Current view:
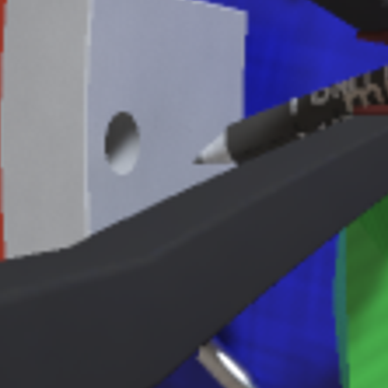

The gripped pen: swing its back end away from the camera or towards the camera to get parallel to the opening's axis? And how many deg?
towards, 4°

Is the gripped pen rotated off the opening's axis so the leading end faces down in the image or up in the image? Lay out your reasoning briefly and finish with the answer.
Leading end at [194, 161]
30 mm back along its center line: [317, 114]
If it were straight, that would be at [318, 163]
The difference has a component of 49.6 px up in the image
At about 5.27 px/mm, that's 49.6 / 5.27 = 9.4 mm
Its back end leans asin(9.4 / 30) = 18° that way, so its leading end points down in the image
Answer: down
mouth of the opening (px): [122, 143]
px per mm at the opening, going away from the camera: 2.6
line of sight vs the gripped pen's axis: 61°
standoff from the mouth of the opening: 21.7 mm
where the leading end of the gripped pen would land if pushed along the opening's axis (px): [116, 161]
